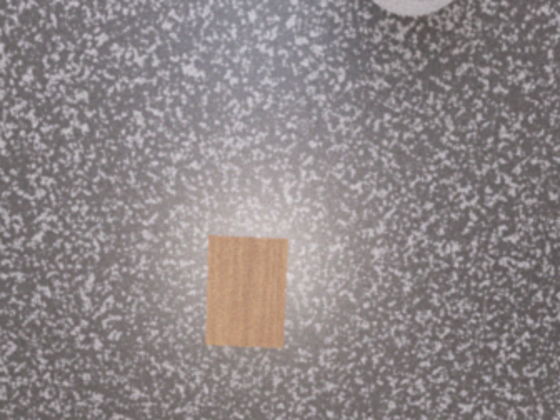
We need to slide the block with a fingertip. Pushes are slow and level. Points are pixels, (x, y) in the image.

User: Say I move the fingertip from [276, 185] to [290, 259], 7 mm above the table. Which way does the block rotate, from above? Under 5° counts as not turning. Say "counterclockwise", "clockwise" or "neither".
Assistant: clockwise
